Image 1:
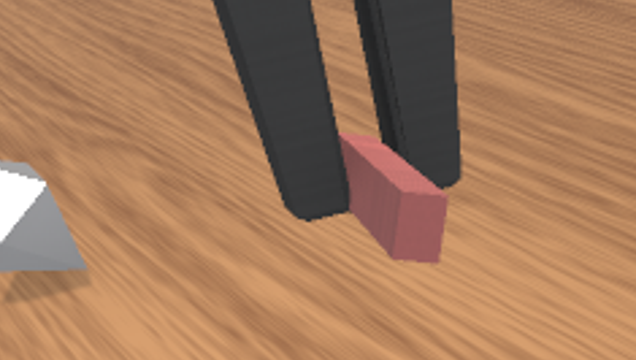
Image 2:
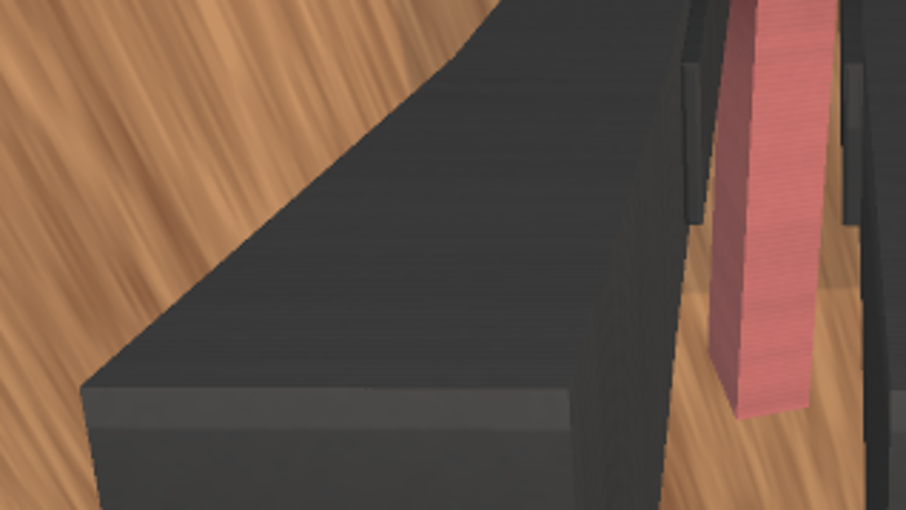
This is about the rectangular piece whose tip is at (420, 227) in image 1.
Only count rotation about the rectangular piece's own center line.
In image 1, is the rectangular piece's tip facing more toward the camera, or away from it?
Toward
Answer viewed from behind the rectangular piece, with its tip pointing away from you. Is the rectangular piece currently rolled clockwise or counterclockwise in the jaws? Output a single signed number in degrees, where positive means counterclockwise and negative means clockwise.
+19
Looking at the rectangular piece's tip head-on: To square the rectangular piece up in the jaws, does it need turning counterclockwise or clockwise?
Counterclockwise
